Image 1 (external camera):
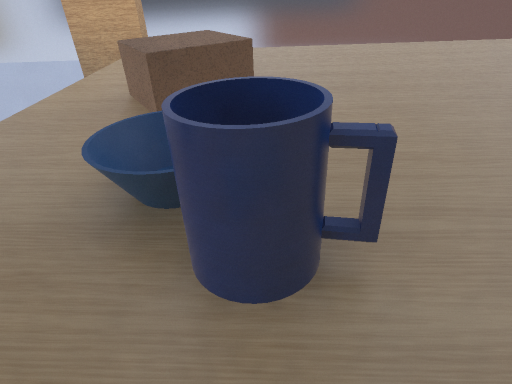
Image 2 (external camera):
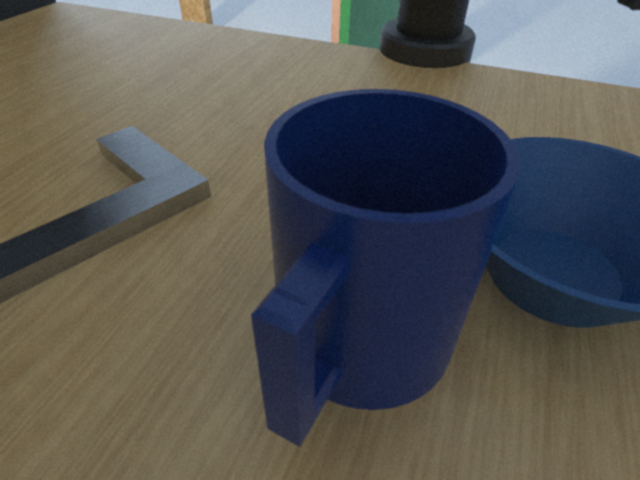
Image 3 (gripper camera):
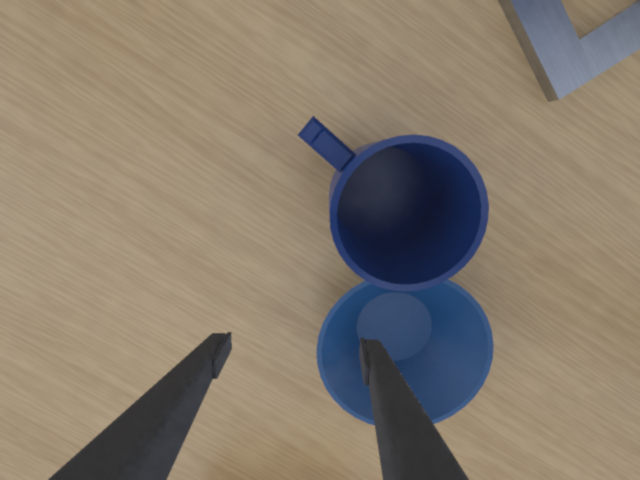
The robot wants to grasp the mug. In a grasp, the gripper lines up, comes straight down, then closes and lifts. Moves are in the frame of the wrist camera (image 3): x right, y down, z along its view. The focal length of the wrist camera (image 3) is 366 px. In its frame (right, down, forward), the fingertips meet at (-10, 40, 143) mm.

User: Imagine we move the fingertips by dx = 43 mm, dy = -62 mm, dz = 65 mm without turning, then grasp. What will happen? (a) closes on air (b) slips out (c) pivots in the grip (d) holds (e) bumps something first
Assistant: e

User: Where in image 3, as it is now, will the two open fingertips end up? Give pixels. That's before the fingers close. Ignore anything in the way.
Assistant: (334, 199) and (422, 203)

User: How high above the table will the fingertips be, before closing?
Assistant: 55 mm

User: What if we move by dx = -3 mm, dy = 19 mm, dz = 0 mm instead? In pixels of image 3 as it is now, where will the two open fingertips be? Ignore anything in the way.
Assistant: (223, 388) and (351, 394)

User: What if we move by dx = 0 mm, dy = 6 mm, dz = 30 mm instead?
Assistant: (247, 336) and (352, 341)
